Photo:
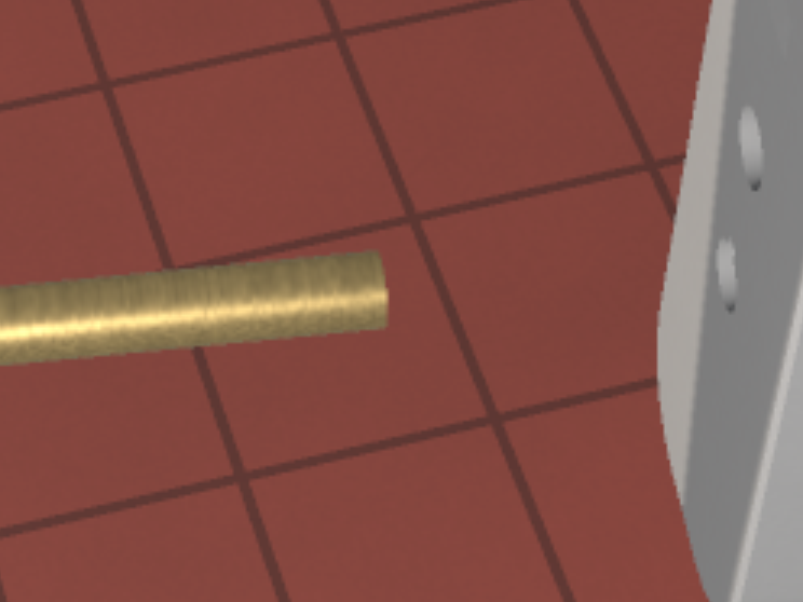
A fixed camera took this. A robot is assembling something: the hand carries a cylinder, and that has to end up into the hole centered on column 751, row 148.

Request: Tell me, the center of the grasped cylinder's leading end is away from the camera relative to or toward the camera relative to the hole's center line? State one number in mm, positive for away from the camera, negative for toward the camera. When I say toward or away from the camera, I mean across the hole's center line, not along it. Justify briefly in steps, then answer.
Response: Tip at [381, 289], hole at [751, 148]
Gap along the axis ≈ 23.1 mm
Pushed straight in, it lands at [729, 255]
Its miss has a component of 32.8 px away from the camera
Scale that way ≈ 3.57 px/mm
Offset = 32.8 / 3.57 = 9.2 mm
=> 9.2
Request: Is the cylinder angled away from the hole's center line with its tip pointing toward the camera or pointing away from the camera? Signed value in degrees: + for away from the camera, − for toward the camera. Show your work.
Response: If it were straight, the cylinder would be seen about 83° from end-on
It's seen about 83° from end-on
Its tail end leans 83 - 83 = 0°
=> 0
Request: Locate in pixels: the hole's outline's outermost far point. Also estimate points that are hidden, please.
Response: [741, 149]
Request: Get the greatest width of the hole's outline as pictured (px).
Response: 87 px
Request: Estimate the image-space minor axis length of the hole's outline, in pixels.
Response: 20 px
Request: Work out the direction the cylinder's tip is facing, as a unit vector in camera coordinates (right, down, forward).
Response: [0.99, -0.09, 0.04]
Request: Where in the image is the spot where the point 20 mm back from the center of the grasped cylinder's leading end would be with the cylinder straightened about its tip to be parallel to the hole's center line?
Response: [76, 318]
